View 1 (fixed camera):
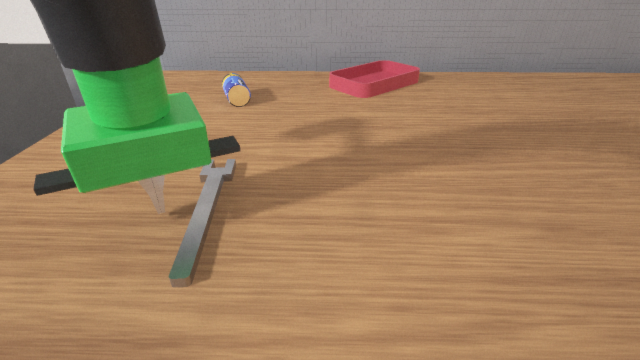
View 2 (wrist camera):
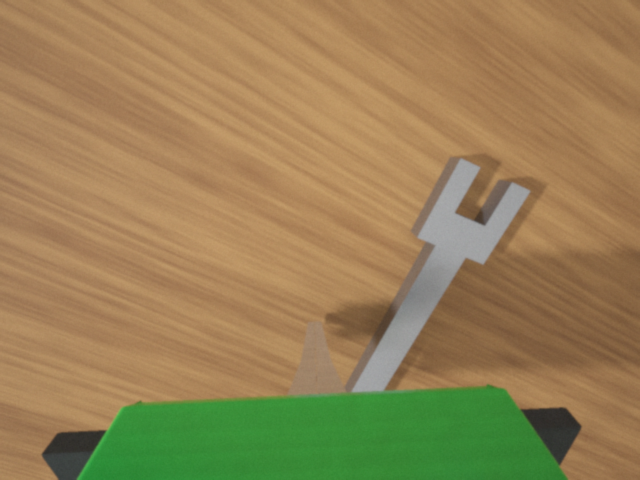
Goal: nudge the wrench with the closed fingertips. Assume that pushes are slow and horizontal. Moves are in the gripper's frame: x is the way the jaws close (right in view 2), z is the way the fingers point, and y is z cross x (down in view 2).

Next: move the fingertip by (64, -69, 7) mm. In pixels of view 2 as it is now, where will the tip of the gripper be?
(496, 147)

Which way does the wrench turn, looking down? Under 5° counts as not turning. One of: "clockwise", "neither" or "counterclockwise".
clockwise

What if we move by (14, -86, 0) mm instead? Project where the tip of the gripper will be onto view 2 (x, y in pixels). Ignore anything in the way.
(354, 91)

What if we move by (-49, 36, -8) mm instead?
(205, 407)
